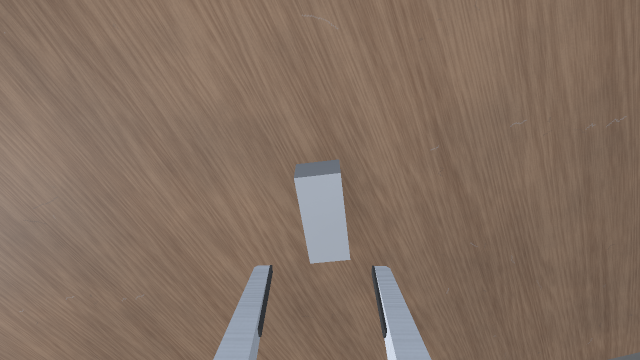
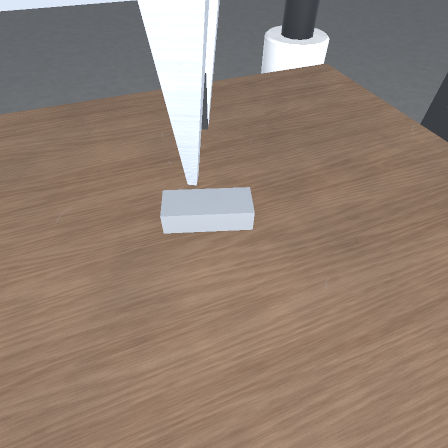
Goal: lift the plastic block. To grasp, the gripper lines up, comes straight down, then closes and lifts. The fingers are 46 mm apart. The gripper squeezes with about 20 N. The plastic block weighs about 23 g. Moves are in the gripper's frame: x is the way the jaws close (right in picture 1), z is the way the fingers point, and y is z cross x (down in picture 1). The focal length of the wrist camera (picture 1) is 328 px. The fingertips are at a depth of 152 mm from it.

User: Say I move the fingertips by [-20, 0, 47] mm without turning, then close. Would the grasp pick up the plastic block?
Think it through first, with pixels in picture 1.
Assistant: Open fingertips: [249, 211] and [327, 211]
Their height above the table: 10 mm
Way in: a finger hits the plastic block at [328, 215].
Answer: No.
